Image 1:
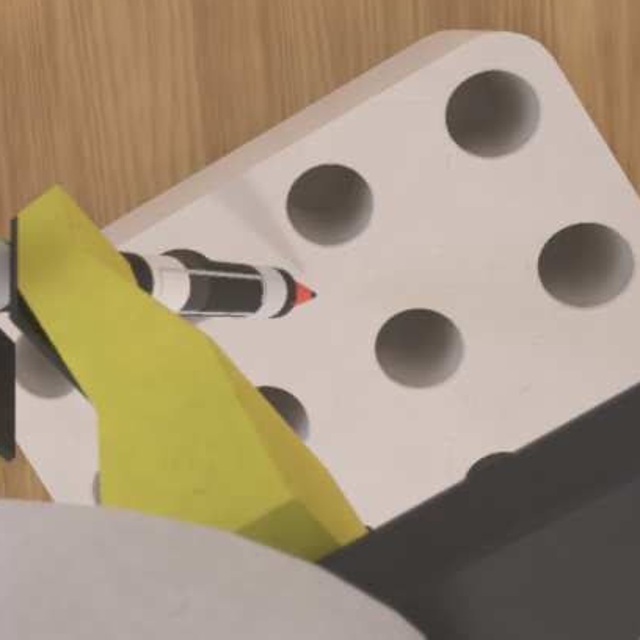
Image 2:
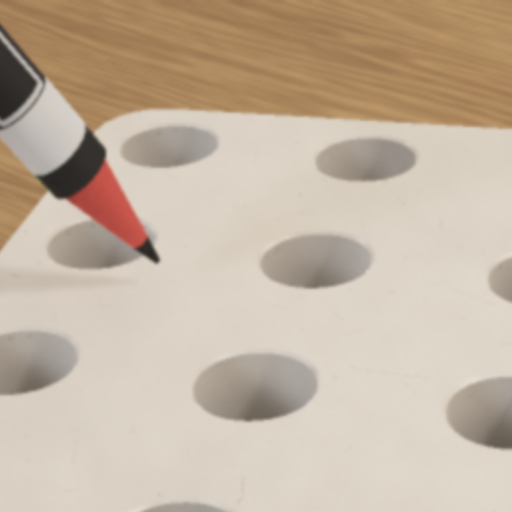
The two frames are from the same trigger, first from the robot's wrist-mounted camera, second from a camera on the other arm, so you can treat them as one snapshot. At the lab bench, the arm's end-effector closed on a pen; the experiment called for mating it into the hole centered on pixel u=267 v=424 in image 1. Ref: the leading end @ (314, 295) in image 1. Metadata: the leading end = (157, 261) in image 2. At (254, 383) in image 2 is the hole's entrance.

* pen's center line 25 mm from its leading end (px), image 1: (260, 291)
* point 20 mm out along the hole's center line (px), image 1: (269, 459)
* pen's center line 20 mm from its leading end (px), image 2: (75, 167)
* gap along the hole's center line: 4.1 mm
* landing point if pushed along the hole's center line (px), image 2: (160, 285)
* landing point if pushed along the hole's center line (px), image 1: (313, 290)
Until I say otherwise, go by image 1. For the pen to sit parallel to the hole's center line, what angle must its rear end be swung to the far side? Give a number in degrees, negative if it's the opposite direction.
19
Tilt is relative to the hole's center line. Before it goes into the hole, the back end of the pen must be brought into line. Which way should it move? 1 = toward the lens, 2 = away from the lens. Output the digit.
2
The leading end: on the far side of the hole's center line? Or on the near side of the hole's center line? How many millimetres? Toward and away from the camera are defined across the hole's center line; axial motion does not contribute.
30.4 mm to the near side
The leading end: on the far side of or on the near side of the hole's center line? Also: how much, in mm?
30.4 mm to the near side
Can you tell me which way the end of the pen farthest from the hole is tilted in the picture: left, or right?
Left
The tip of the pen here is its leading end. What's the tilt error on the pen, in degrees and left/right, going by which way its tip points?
26° right
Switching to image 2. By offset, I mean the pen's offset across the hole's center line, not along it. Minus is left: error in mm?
-12.6 mm
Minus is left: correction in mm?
12.6 mm
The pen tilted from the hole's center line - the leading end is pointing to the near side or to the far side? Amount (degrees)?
7 degrees to the far side
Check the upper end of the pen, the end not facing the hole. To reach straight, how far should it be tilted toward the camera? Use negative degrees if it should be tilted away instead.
-7°
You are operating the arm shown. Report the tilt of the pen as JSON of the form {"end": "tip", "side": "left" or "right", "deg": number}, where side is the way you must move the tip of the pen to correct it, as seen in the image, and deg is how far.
{"end": "tip", "side": "left", "deg": 31}
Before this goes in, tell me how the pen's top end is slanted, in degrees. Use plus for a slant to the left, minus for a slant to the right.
+31°
